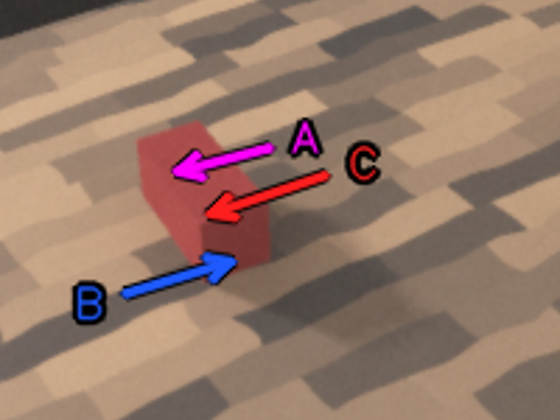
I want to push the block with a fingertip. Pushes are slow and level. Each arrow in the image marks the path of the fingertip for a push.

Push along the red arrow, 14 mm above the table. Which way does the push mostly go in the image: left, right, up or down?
left

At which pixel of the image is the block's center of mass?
(201, 198)

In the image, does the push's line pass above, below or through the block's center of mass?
Below it

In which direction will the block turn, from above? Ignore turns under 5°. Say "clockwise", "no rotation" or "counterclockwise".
clockwise
